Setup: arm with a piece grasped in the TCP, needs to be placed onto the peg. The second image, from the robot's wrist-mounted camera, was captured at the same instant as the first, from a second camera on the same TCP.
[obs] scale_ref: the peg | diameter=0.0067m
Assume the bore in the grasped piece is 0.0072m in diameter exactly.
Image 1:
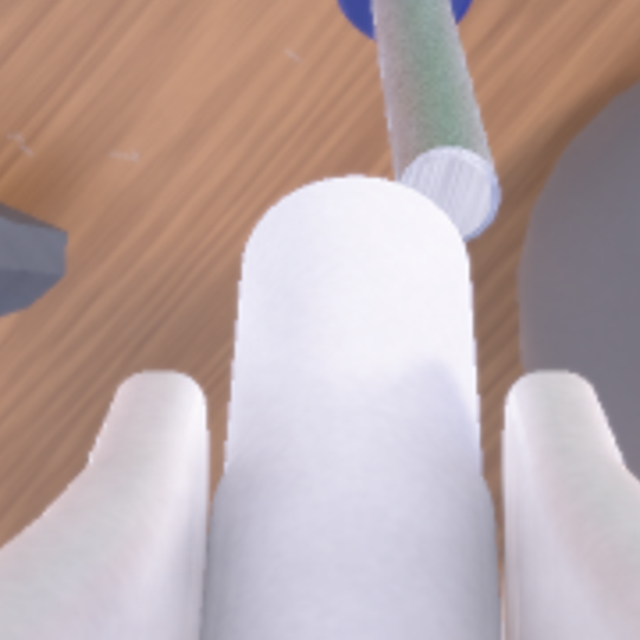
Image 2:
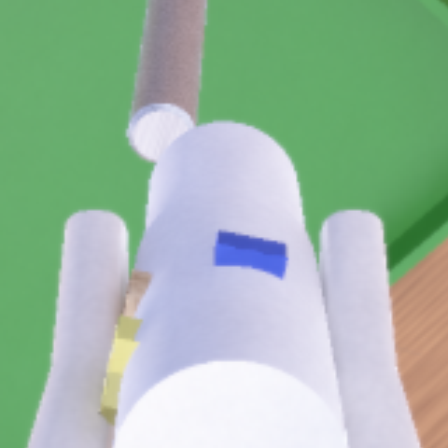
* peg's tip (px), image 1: x=449, y=198
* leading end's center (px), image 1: x=355, y=272
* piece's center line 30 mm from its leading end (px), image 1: x=351, y=603
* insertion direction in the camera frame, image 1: [-0.03, -0.16, 0.99]
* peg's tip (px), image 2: x=161, y=136
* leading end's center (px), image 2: x=223, y=193
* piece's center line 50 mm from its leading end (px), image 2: x=228, y=395
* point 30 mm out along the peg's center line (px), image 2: x=142, y=298
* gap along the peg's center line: 12.5 mm
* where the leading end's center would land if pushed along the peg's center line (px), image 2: x=227, y=131
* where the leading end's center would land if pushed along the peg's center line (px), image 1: x=350, y=208

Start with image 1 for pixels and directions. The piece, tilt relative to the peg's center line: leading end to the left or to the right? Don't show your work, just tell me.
right

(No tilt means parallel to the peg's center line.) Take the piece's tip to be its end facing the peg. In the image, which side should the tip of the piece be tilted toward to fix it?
Left

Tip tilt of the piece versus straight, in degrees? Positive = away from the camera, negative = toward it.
-12.6°

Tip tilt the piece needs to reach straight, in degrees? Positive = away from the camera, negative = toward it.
+12.6°
